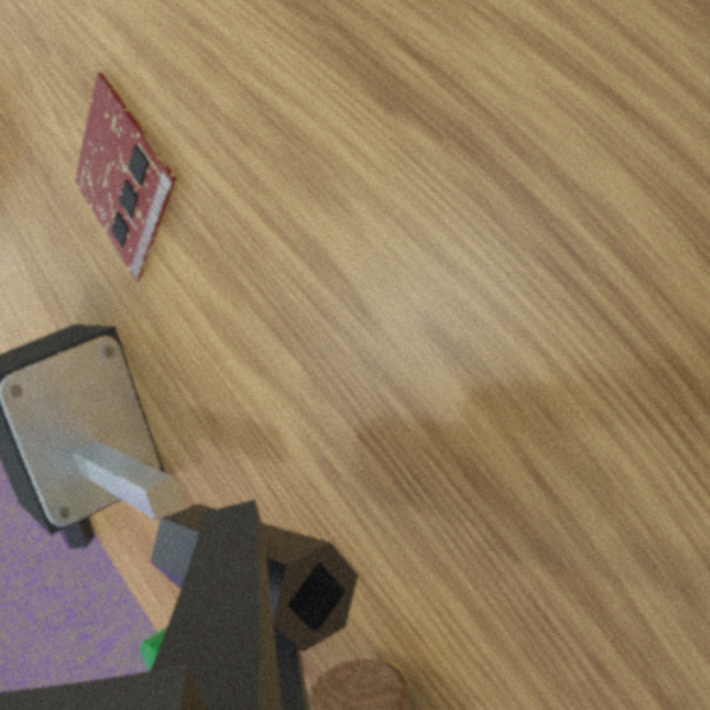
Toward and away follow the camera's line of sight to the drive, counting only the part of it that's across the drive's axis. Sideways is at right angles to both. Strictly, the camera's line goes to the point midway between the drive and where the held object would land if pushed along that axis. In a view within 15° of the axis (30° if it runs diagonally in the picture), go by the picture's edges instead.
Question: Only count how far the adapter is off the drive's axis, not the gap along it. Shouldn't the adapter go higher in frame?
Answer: Yes

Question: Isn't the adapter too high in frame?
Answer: No

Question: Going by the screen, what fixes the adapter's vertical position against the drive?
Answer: Bring it higher

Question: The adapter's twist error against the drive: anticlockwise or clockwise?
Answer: The twist error is anticlockwise.

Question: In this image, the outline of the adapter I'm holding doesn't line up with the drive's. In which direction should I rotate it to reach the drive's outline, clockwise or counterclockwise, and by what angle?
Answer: Clockwise, 21°.

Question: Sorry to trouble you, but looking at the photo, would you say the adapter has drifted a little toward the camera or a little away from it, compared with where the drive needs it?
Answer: toward

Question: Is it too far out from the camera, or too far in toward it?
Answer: Too far in toward the camera, 6.3 mm.

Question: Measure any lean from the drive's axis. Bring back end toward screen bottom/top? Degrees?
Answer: Toward screen bottom, 5°

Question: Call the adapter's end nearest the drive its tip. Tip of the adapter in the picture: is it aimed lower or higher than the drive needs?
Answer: lower

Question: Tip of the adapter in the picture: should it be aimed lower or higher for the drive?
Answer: higher
